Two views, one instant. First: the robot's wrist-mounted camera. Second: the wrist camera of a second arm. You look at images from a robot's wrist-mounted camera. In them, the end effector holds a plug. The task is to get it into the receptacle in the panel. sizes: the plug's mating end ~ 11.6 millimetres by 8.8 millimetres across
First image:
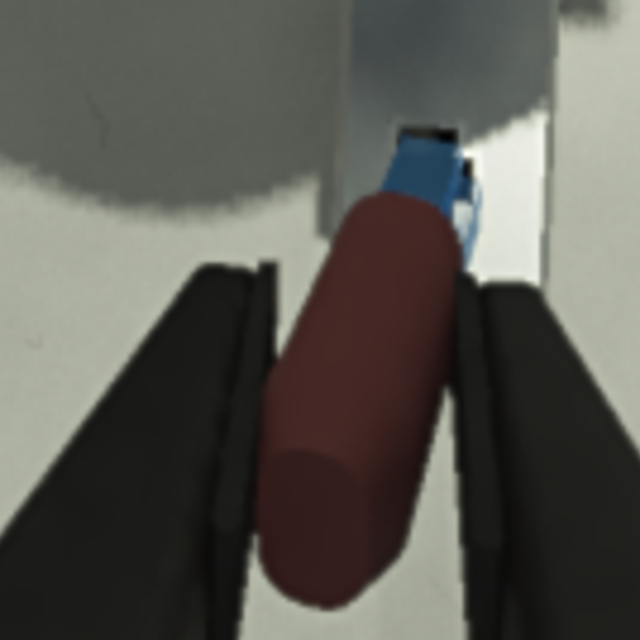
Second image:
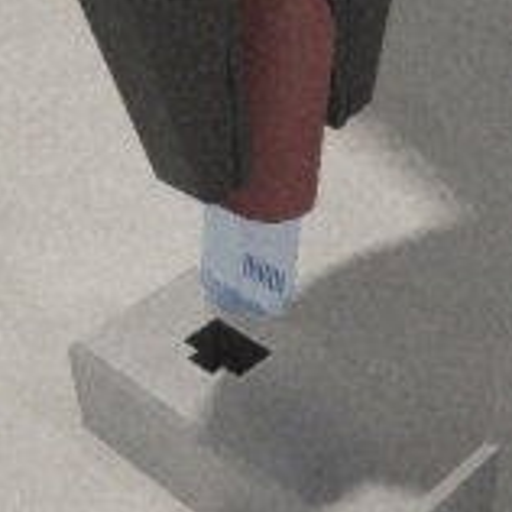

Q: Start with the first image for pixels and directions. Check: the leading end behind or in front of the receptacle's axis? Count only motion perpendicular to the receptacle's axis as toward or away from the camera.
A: in front
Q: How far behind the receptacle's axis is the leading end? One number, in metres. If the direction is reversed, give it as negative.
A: -0.0051
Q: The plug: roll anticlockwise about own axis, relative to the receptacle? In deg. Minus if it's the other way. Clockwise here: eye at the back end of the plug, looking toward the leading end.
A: 1
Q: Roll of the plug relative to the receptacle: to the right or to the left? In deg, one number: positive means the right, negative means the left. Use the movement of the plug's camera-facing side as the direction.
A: -1
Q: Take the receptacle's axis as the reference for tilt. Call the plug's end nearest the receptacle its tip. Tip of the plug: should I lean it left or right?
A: Left.
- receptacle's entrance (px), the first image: (425, 178)
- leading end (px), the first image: (431, 193)
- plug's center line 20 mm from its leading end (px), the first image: (389, 309)
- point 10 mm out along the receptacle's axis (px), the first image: (428, 226)
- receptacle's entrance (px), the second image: (227, 346)
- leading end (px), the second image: (245, 295)
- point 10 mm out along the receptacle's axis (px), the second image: (221, 294)
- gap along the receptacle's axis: 0.0127 m
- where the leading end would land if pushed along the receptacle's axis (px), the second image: (251, 362)
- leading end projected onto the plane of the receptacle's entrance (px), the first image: (427, 134)
